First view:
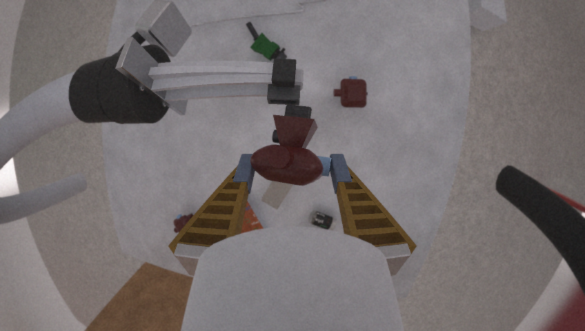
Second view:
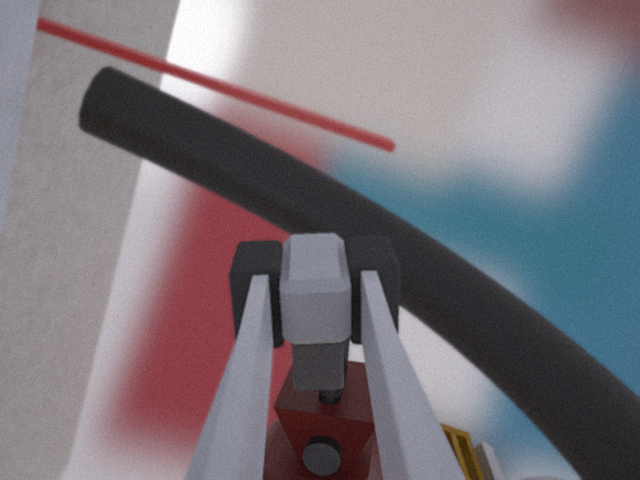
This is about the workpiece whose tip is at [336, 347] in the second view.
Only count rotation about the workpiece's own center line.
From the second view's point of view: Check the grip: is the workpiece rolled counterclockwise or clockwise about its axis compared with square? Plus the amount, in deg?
Clockwise, 12 degrees
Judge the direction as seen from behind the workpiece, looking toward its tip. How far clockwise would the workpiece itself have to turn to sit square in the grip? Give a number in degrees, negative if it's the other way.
12
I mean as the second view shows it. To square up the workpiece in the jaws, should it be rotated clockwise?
No
